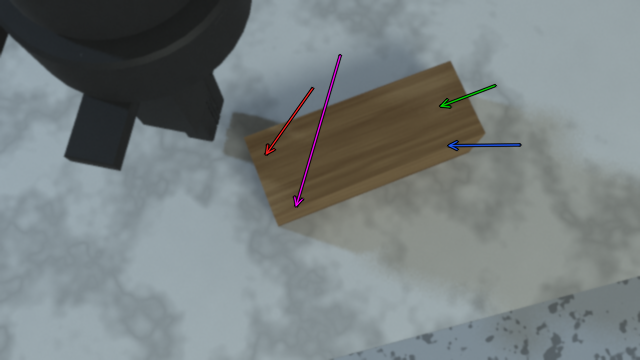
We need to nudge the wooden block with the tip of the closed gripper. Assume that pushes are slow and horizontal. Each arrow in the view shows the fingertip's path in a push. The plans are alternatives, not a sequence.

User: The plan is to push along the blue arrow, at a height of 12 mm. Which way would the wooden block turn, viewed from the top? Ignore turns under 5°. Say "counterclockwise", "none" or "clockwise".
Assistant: none

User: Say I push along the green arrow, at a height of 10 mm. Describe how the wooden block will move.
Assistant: It slides along with almost no turn.

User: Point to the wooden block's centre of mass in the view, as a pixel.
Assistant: (362, 145)
